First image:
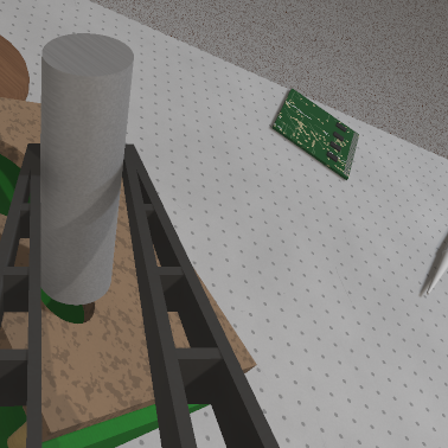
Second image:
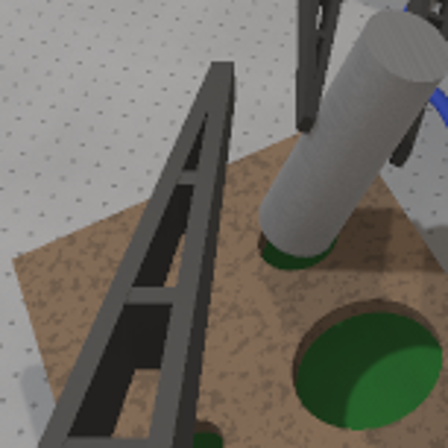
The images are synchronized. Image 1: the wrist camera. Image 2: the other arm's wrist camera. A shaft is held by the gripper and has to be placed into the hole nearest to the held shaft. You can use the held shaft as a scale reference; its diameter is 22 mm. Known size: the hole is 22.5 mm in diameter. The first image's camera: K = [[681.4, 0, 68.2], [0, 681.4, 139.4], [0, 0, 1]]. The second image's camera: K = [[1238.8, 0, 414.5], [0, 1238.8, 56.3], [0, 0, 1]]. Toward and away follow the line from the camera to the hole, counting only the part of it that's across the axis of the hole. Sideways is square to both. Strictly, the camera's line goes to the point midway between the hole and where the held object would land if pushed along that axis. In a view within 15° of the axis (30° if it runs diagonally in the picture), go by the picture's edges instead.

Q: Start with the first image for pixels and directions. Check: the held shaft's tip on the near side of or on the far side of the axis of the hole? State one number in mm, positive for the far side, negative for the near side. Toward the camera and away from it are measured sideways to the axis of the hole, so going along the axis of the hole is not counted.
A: -0.6

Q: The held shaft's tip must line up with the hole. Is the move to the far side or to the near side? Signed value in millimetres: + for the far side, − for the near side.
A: +0.6

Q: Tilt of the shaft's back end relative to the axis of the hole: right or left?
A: Left

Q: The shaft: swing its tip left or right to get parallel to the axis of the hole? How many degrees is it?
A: Left, 27.3 deg
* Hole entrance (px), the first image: (65, 291)
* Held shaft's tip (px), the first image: (74, 276)
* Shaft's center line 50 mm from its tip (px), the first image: (82, 141)
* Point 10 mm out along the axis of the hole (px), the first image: (83, 272)
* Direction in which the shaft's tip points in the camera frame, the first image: [-0.04, 0.82, 0.57]
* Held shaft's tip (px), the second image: (297, 221)
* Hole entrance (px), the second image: (297, 238)
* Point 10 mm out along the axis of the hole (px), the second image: (290, 214)
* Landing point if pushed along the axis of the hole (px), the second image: (302, 238)
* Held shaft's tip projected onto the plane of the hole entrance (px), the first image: (61, 290)

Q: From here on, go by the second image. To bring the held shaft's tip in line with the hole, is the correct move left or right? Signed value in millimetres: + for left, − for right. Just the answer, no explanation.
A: +1.1

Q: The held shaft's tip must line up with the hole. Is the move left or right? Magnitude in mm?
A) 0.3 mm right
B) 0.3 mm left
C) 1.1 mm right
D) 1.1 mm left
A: D
